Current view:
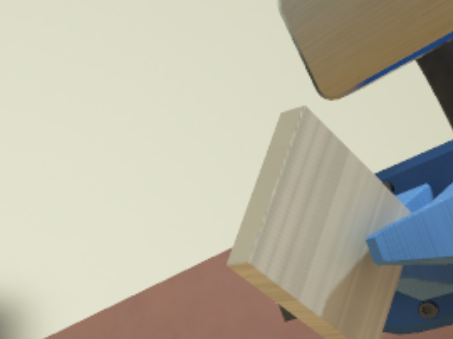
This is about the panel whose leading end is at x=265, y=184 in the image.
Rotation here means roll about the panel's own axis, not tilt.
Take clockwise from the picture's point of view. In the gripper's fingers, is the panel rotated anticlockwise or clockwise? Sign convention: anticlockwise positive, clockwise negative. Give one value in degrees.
-18.1
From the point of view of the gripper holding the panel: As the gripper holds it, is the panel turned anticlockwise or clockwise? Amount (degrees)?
18.1° anticlockwise
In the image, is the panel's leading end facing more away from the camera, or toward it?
toward
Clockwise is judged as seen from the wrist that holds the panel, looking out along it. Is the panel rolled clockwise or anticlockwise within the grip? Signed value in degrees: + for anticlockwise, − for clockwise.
18.1
